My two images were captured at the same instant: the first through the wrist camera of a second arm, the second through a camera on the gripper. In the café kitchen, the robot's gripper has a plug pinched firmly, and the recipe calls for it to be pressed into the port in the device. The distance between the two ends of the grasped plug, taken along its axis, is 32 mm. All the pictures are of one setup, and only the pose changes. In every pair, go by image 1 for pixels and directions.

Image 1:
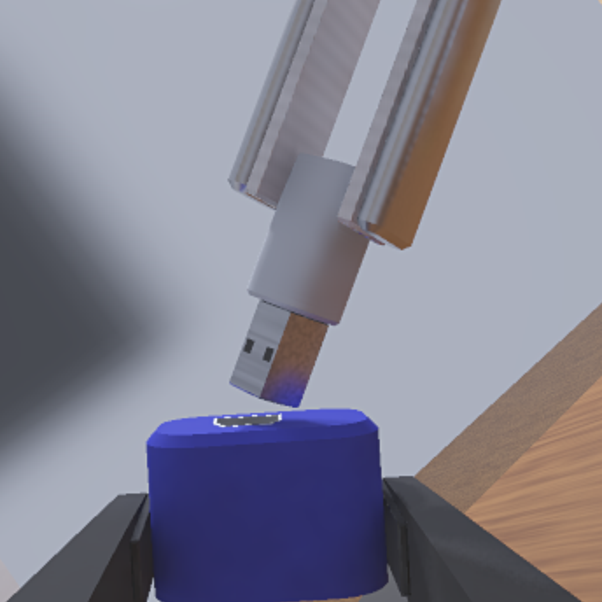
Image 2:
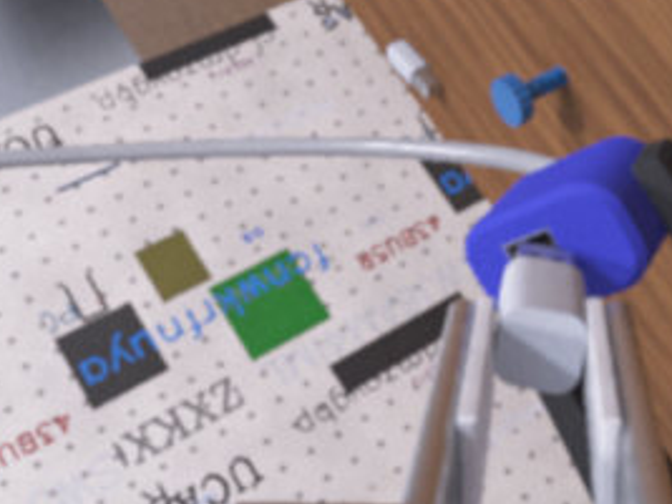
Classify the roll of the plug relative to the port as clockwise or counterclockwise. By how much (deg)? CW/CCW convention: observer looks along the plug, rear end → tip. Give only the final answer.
Clockwise, 40°
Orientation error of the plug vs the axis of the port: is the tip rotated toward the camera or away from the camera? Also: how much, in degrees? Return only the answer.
Away, 1°
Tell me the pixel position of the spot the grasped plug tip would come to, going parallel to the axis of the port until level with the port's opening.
(261, 420)
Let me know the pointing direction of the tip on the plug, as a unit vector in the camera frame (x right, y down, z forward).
[-0.35, 0.94, -0.01]

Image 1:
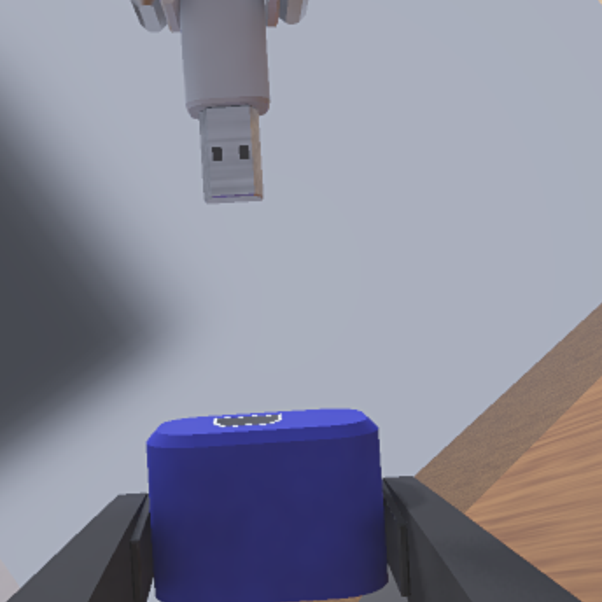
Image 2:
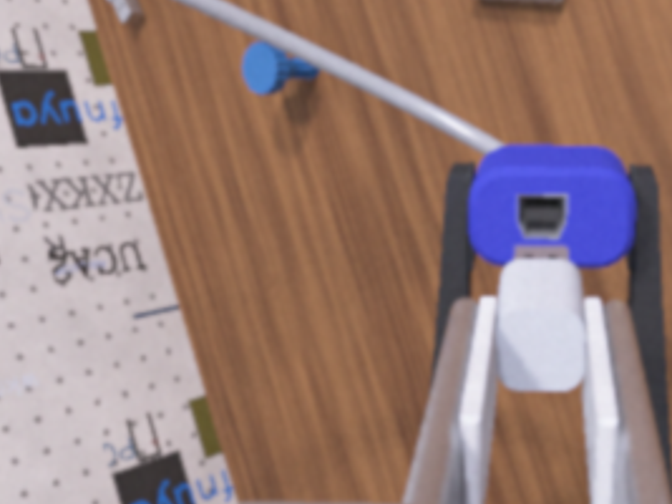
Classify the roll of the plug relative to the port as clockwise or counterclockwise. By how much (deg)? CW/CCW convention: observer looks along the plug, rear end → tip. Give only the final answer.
0°
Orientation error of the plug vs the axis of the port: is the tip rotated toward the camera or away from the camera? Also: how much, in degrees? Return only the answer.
0°
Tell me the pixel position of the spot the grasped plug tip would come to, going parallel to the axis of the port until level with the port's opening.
(247, 420)
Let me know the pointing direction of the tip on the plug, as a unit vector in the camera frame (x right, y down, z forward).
[0.06, 1.00, -0.03]

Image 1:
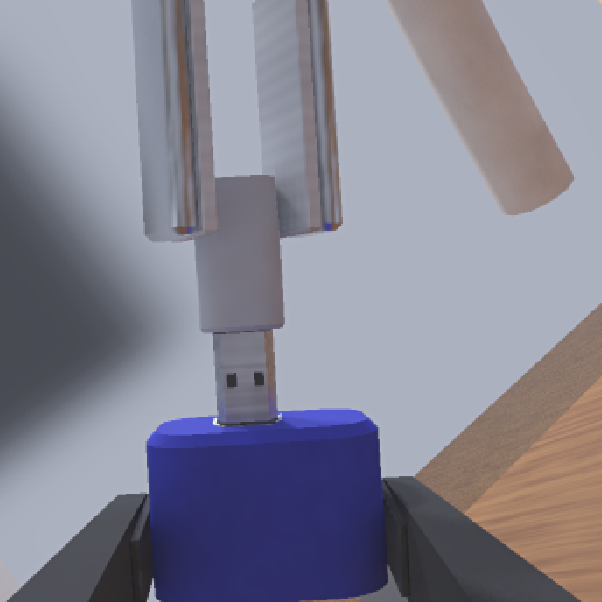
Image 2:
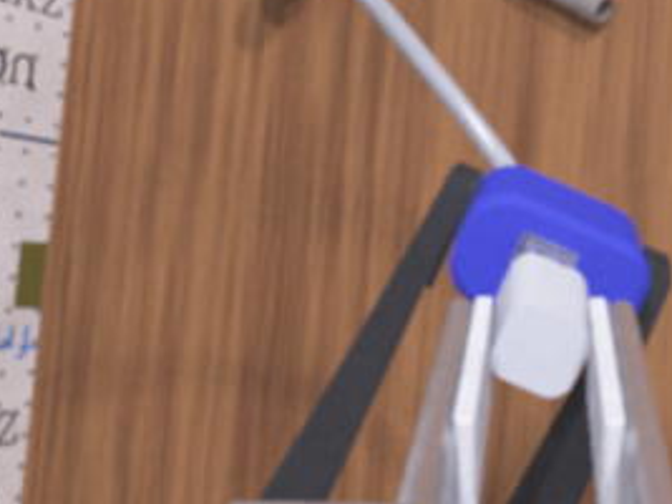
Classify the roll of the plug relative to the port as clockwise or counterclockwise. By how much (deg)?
0°
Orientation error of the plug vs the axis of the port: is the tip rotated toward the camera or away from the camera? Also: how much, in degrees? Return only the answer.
0°
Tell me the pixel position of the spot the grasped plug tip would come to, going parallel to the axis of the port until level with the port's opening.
(248, 420)
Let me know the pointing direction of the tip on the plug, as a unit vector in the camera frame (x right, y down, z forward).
[0.06, 1.00, -0.03]
